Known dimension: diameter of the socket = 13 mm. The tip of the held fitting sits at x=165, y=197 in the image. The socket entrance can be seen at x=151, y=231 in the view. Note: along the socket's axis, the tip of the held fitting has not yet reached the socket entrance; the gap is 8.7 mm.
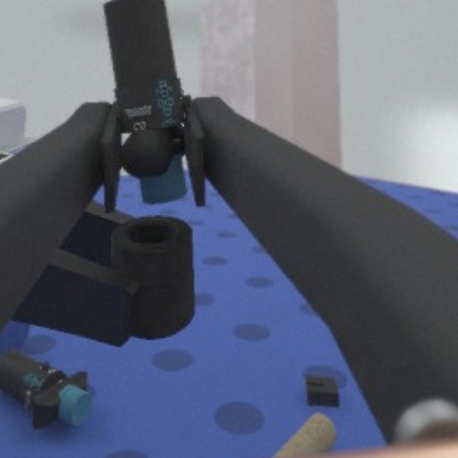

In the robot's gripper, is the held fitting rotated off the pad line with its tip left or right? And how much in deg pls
7° right

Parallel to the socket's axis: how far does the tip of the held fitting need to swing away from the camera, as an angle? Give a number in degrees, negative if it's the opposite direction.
8

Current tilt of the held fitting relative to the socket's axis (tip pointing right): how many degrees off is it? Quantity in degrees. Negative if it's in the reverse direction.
7

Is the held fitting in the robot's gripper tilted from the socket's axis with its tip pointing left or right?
right

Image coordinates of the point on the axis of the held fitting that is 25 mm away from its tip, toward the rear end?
x=151, y=108

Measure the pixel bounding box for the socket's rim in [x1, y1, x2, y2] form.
[128, 221, 175, 242]

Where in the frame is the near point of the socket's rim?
x=151, y=242

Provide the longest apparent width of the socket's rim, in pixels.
47

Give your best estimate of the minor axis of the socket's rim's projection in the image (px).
21

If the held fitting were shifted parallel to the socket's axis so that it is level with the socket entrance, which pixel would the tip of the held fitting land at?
x=166, y=228

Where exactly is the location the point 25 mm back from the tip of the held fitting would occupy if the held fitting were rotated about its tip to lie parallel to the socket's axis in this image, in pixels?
x=162, y=108

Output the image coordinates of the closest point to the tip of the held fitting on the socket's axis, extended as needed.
x=150, y=200

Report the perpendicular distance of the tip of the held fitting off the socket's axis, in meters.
0.004
